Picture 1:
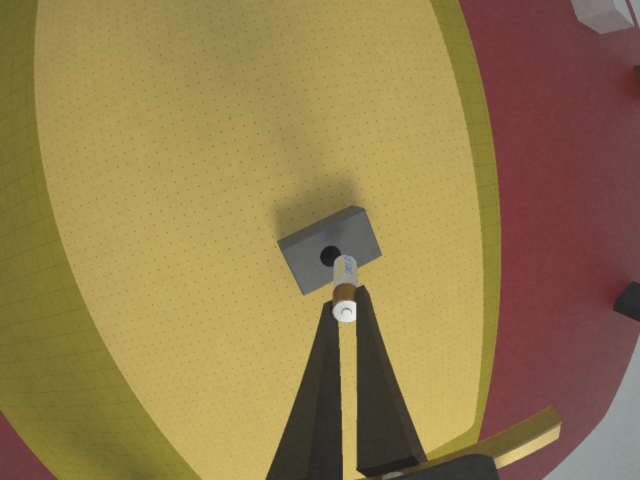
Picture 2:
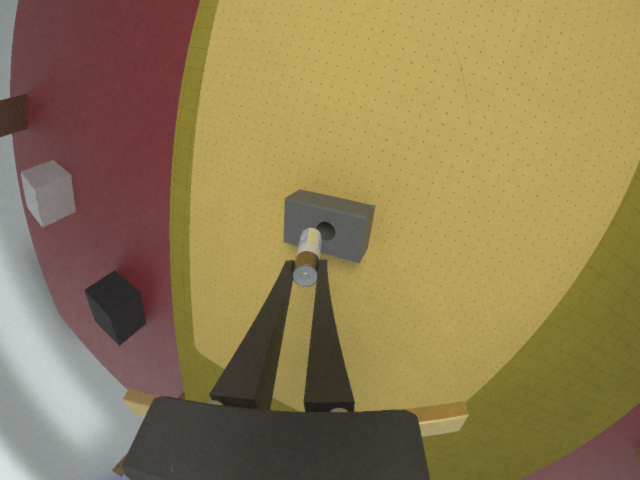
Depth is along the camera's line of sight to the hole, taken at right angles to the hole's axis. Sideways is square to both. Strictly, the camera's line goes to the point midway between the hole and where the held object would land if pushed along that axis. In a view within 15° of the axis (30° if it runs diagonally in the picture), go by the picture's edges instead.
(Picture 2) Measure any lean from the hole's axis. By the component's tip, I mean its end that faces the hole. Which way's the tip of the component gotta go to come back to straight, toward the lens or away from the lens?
Toward
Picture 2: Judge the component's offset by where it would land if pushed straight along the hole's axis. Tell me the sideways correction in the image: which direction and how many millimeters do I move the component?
Right, 4 mm
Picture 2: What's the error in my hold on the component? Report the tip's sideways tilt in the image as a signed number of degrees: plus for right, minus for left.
-14°
